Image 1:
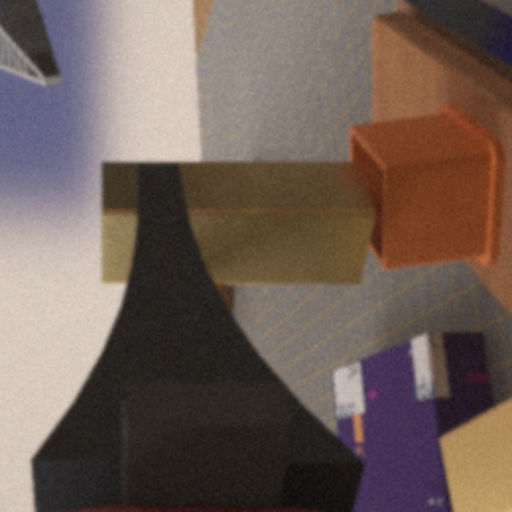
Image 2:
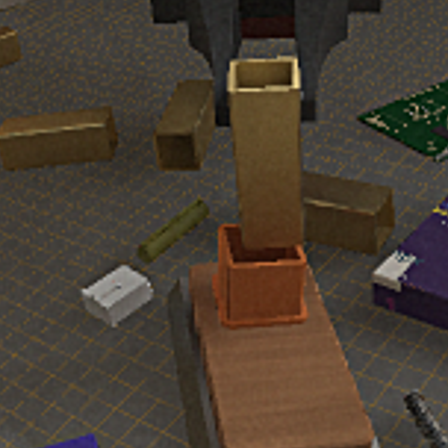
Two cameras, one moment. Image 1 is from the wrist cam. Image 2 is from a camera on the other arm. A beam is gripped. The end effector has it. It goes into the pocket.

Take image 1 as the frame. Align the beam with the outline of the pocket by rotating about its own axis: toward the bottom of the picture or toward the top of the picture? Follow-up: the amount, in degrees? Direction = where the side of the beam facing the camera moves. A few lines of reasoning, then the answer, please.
Across its tip, its midline runs from [349, 258] to [364, 184]
Matched to the pocket, that would run from [351, 262] to [362, 180]
So it's rolled about 10° toward the bottom of the picture
So: 10° up
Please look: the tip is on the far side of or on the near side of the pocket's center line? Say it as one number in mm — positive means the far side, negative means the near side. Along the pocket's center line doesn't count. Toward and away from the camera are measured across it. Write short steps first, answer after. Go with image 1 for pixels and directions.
Image 1: tip at [356, 222], pocket at [366, 196]
Image 2: tip at [273, 228], pocket at [261, 243]
Let g be the gap along the axis, d the offset away from image 1's camera, and s the offset downward in image 1
s ≈ 5.4 mm
In image 1 it looks 2.9 mm out along the axis: 0.96 g + 0.27 d = 2.9
In image 2 it looks 4.9 mm out along the axis: 0.83 g - 0.43 d + 0.35 s = 4.9
Solving: g = 3.2 mm, d = -0.8 mm
So: -0.8
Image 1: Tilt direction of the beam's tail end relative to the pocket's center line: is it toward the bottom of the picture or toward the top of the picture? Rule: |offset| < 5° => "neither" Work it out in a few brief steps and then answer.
Tip at [356, 222]
50 mm back along its center line: [126, 221]
If it were straight, that would be at [128, 253]
The difference has a component of 31.9 px toward the top of the picture
At about 4.57 px/mm, that's 31.9 / 4.57 = 7.0 mm
Its tail end leans asin(7.0 / 50) = 8° that way, so its tip points toward the bottom of the picture
So: Up
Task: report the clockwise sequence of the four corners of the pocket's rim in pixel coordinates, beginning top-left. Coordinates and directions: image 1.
[351, 133], [383, 170], [383, 262], [352, 218]
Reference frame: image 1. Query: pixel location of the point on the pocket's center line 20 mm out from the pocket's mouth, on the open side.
[275, 208]
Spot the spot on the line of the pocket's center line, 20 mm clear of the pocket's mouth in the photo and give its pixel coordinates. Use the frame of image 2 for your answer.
[264, 188]
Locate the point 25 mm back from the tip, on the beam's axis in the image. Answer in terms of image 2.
[269, 163]
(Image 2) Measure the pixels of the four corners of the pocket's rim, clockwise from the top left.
[223, 226], [287, 223], [301, 259], [233, 264]
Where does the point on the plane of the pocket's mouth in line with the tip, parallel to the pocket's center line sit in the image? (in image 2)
[273, 236]
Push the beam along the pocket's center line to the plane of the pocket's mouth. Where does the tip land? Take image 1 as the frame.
[371, 220]
